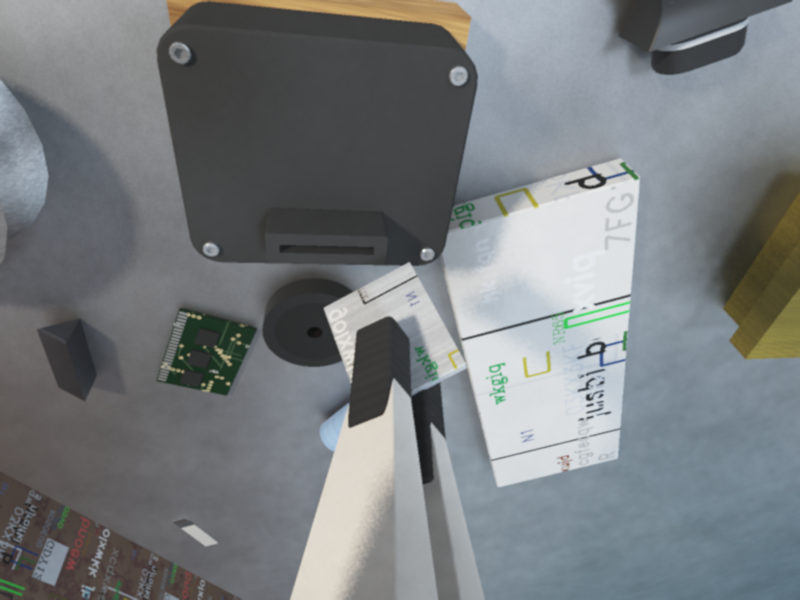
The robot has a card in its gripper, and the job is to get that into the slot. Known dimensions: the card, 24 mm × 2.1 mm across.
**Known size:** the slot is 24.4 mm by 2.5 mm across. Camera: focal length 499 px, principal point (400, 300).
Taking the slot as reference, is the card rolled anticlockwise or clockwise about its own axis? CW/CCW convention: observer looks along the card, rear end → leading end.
Anticlockwise
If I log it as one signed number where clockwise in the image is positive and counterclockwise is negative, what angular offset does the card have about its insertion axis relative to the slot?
-28°
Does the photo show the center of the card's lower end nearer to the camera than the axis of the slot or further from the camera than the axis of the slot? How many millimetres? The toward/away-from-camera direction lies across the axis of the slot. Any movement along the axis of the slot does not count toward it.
3.6 mm further
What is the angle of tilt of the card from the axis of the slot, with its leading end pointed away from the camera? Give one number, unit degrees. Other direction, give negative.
-8
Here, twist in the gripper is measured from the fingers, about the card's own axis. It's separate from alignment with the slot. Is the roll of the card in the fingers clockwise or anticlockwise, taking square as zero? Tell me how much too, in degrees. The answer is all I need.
7 deg clockwise
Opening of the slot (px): (327, 249)
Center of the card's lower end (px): (367, 287)
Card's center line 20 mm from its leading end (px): (395, 348)
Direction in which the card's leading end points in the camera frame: [-0.35, -0.70, 0.62]
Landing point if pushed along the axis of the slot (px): (364, 259)
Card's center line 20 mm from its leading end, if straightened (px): (374, 344)
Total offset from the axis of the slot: 10.2 mm
